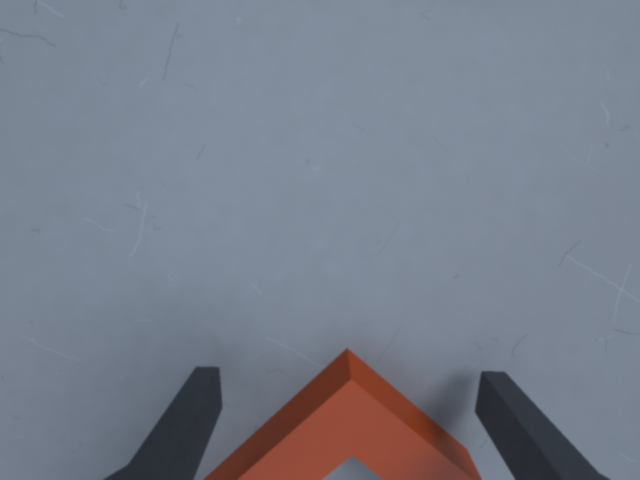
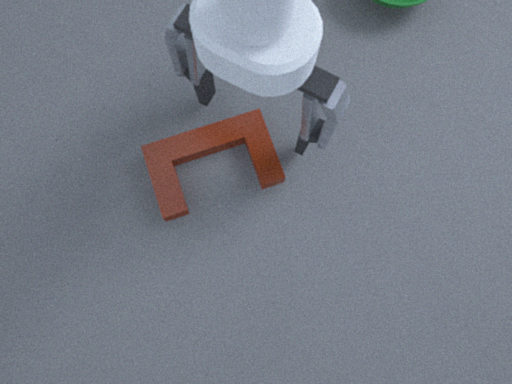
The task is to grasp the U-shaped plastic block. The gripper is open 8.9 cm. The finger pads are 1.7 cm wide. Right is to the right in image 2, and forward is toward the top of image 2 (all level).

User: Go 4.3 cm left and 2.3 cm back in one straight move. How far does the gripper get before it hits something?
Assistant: About 1.8 cm
